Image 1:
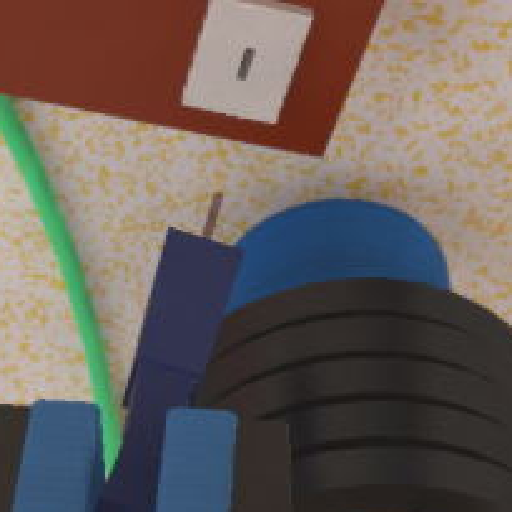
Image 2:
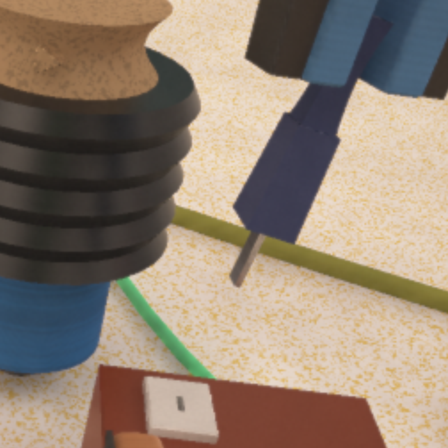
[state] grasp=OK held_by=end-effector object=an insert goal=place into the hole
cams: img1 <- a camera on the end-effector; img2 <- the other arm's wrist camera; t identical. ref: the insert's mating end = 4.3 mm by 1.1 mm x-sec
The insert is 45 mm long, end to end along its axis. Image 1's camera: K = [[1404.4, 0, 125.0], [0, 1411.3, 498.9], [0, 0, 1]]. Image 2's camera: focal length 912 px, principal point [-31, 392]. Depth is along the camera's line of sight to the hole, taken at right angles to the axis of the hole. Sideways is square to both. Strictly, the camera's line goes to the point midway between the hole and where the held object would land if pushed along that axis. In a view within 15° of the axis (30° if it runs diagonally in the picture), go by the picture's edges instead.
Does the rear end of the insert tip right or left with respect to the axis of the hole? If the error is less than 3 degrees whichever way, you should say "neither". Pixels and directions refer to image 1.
Left
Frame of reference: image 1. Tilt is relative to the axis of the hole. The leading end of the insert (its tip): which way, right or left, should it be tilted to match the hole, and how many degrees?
Left, 13°
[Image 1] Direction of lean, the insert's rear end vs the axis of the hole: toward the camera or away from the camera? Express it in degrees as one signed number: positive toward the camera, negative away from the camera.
-3
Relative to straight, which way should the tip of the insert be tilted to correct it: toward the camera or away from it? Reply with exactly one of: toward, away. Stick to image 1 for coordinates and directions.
away
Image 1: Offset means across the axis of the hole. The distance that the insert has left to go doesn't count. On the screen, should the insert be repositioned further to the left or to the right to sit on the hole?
It should be repositioned further to the right.
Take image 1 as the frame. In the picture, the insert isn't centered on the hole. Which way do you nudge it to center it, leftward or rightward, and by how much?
Rightward, 4 mm
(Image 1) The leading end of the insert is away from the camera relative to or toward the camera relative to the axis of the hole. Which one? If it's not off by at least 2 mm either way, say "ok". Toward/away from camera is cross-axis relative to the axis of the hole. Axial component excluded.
ok
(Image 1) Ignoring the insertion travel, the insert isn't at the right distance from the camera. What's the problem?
It's too far from the camera.
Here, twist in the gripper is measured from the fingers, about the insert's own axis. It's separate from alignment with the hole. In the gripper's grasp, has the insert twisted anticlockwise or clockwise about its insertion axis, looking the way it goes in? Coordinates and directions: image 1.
Clockwise
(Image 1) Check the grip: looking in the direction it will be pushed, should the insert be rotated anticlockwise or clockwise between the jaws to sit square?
It should be rotated anticlockwise between the jaws.
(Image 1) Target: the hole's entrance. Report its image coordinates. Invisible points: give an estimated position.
[245, 64]
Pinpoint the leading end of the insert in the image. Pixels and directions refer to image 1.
[215, 205]
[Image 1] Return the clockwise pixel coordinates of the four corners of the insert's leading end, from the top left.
[215, 190], [224, 193], [215, 220], [206, 217]
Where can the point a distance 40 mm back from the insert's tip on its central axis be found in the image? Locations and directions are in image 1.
[134, 484]
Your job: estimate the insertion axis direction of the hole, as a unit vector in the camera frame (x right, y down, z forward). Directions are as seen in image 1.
[0.02, -0.77, 0.64]
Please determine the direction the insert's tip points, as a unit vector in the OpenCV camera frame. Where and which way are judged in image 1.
[0.23, -0.79, 0.56]
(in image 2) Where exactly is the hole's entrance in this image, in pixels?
[180, 403]
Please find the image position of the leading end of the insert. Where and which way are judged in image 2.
[234, 282]
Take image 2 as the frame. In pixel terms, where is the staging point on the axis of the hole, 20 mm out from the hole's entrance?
[207, 312]
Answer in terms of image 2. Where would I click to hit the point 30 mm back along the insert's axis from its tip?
[318, 112]
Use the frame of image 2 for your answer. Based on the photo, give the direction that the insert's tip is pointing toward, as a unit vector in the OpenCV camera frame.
[-0.29, 0.82, 0.50]
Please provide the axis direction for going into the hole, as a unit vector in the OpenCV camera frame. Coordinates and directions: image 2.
[-0.09, 0.79, 0.61]
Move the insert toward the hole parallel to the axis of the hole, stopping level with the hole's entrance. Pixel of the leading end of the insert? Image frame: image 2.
[198, 397]
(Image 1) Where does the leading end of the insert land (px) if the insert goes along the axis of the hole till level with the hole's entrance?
[211, 76]
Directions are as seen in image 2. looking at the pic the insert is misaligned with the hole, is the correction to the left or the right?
to the left
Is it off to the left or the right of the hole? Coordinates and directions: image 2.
right
